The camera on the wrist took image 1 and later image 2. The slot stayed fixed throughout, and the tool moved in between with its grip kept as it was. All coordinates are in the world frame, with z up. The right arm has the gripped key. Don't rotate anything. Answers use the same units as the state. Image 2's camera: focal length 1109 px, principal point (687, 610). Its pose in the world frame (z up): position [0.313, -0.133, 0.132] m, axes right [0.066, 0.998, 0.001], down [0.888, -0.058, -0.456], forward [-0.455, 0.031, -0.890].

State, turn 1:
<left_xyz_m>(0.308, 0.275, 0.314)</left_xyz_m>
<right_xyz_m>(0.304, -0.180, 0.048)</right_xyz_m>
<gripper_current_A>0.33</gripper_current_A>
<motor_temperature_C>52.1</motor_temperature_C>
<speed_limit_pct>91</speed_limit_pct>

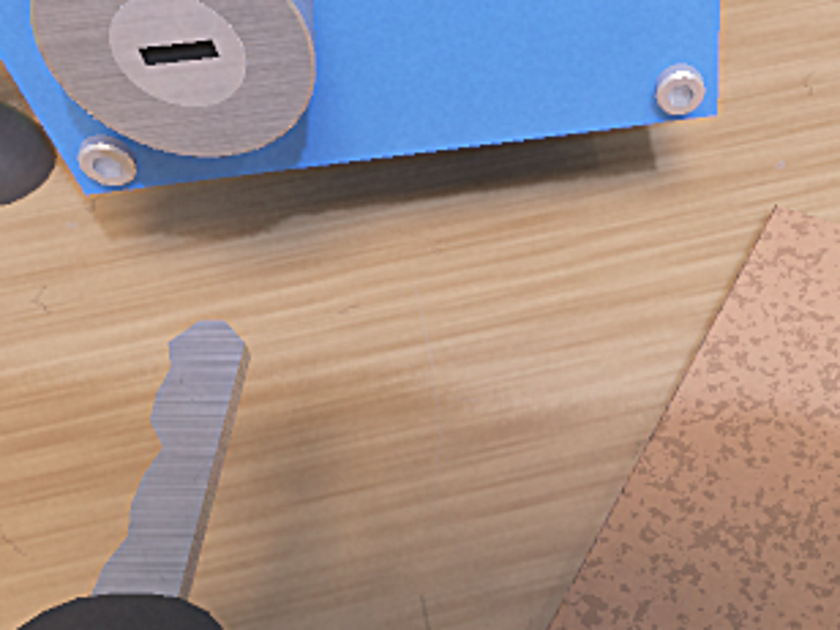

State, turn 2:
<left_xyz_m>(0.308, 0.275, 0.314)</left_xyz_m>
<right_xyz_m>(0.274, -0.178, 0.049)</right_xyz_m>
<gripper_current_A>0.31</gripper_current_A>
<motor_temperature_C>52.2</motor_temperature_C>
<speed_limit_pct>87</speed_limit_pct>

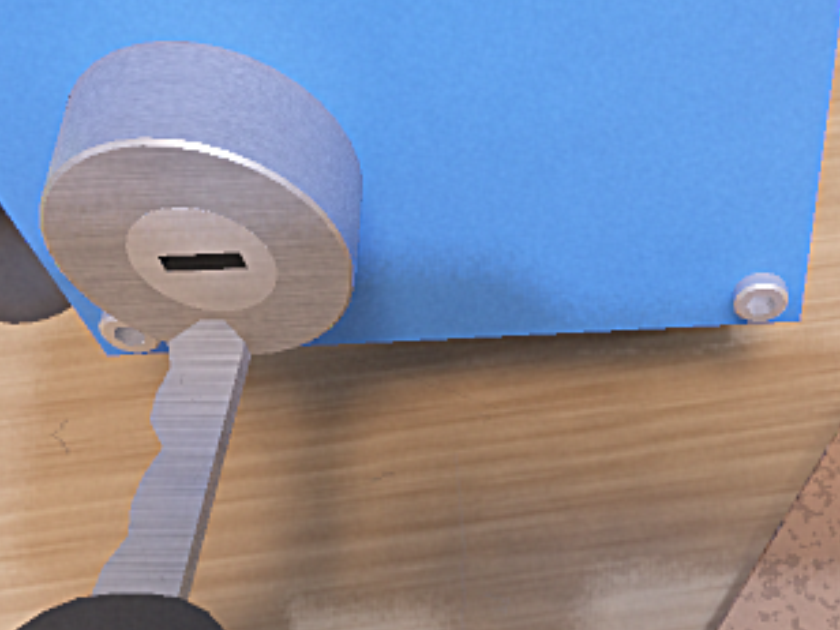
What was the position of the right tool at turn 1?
(0.304, -0.180, 0.048)

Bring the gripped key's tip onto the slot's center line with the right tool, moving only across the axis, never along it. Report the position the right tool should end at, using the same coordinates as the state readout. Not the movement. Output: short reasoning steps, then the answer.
Now at (0.274, -0.178, 0.049)
Move by (0.000, 0.000, 0.005)
x: 0.274 + 0.000 = 0.274
y: -0.178 + 0.000 = -0.178
z: 0.049 + 0.005 = 0.054
Answer: (0.274, -0.178, 0.054)

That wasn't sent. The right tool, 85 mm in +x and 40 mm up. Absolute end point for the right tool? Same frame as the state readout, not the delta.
(0.359, -0.178, 0.089)
